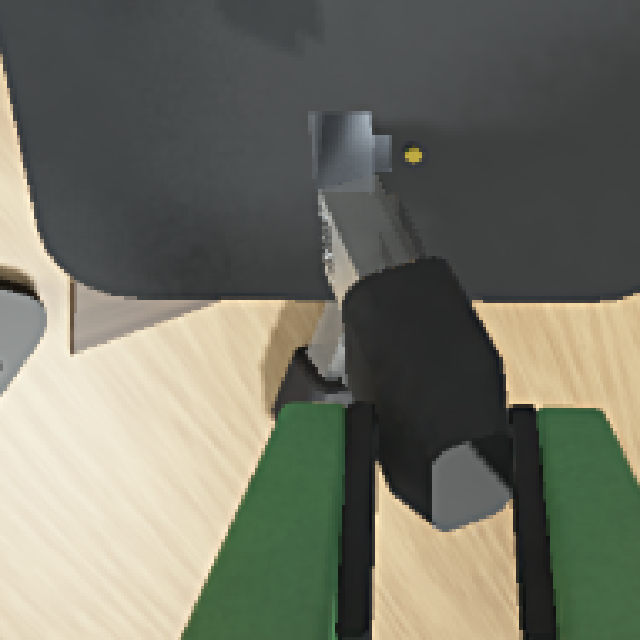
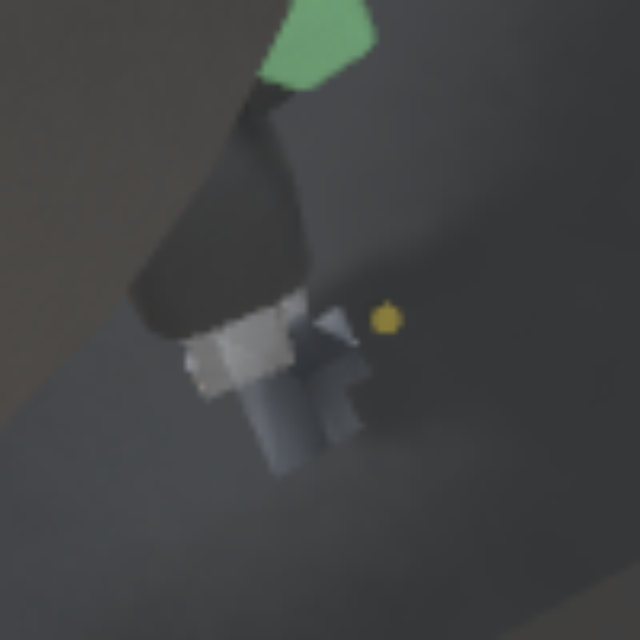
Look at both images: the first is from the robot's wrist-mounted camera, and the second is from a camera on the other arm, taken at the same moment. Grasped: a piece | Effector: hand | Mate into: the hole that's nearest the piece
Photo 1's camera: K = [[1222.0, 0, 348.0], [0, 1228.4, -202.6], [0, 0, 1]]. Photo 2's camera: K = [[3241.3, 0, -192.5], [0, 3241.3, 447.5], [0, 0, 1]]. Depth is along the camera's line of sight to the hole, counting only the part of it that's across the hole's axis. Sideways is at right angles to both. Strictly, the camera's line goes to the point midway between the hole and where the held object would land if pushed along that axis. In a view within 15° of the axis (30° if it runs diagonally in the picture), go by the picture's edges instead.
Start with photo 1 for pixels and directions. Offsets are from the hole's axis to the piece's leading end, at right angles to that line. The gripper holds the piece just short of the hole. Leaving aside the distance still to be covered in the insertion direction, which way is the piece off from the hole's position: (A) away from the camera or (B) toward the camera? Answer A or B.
B
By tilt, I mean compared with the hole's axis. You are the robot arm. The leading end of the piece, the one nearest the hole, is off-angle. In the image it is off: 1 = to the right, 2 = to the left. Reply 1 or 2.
2
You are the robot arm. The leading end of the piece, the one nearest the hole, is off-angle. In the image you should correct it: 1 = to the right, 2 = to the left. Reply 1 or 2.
1
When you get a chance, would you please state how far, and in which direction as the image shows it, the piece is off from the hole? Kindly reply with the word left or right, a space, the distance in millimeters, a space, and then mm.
right 1 mm
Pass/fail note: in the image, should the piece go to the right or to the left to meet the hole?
To the left
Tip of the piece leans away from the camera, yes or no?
Yes
